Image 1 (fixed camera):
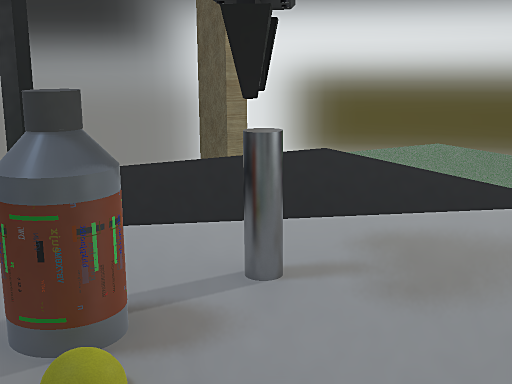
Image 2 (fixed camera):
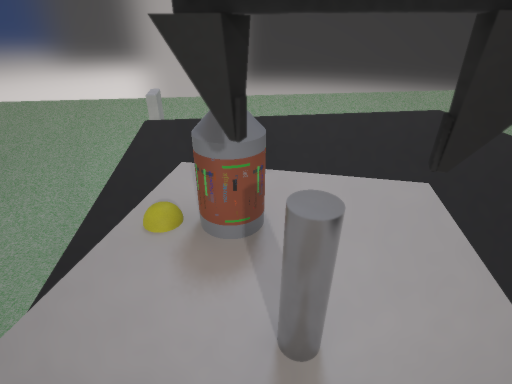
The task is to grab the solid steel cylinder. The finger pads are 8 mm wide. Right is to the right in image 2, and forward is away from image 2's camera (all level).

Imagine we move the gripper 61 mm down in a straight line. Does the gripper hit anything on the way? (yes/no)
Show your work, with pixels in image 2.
Path of the gripper's tip: [326, 152] to [312, 261]
Height above the table: 121 mm to 60 mm
Nothing is in the way.
Answer: no
